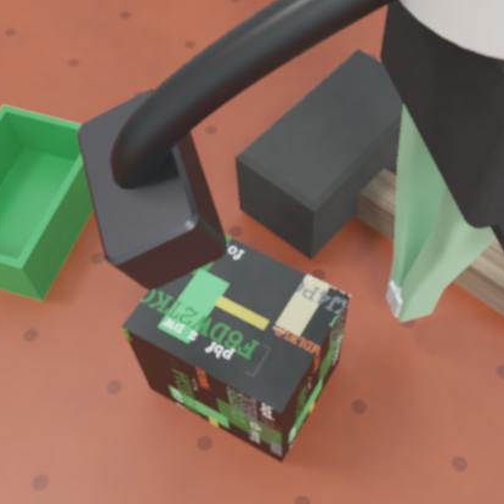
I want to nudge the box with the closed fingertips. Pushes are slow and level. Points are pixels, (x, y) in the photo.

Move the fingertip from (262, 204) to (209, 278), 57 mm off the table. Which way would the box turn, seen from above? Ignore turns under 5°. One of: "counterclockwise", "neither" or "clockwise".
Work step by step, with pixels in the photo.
In the photo, it goes mostly down.
The center of mass is at (242, 346). Projected to the push's height, it's at (239, 324).
The push's line passes left of the center of mass.
Pushing down, left of the center of mass, turns it counterclockwise.
Answer: counterclockwise
